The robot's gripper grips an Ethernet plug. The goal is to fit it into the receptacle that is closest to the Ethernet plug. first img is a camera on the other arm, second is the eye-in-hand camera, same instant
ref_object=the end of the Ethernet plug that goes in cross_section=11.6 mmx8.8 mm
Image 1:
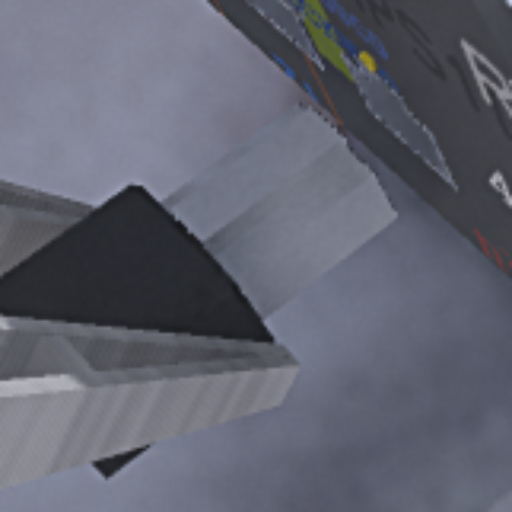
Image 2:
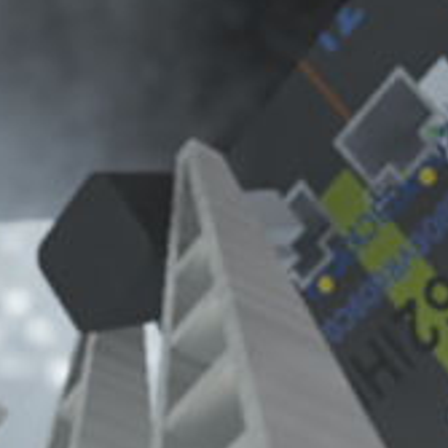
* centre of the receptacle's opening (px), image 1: x=399, y=121
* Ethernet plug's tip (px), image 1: x=349, y=158
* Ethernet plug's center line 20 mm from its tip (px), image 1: x=159, y=300
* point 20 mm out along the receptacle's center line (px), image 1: x=213, y=258
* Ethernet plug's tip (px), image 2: x=265, y=238
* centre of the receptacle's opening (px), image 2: x=290, y=236
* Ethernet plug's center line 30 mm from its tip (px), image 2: x=106, y=251
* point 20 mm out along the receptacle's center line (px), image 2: x=196, y=245
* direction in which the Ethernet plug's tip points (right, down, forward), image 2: [0.67, -0.01, 0.74]
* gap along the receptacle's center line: 5.6 mm
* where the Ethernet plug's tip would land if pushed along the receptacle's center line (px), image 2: x=289, y=236
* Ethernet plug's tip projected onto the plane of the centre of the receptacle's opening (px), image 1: x=400, y=121

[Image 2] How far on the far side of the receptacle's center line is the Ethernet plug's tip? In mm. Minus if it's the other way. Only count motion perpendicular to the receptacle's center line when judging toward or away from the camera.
0.0
